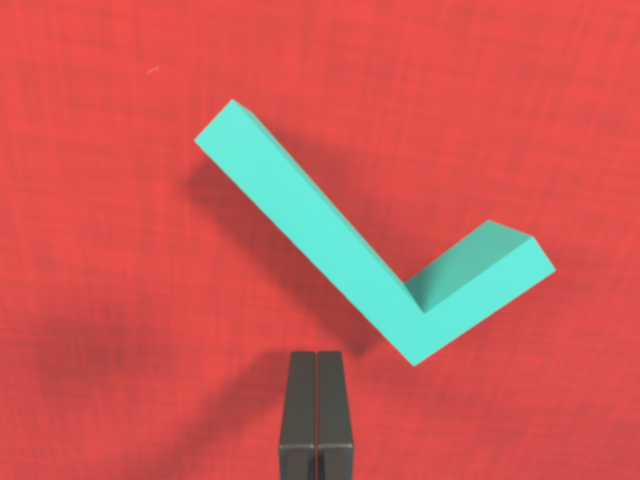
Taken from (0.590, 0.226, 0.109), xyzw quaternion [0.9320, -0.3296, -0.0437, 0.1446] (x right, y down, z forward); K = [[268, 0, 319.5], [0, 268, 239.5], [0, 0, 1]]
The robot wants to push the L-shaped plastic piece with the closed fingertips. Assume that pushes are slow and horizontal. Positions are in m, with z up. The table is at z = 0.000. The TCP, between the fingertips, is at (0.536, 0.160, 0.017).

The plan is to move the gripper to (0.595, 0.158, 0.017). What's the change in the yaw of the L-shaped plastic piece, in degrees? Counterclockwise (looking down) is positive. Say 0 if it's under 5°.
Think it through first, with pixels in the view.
The push goes from (316, 368) to (439, 292).
In the view, it goes mostly right.
The center of mass is at (374, 253). Projected to the push's height, it's at (377, 257).
The push's line passes below the center of mass.
Pushing right, below the center of mass, turns it counterclockwise.
Answer: 30

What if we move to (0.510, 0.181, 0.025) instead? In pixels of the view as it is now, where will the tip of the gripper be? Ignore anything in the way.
(231, 382)

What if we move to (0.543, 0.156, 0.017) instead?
(334, 366)

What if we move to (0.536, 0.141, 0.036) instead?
(347, 438)

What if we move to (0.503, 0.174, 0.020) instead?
(234, 393)
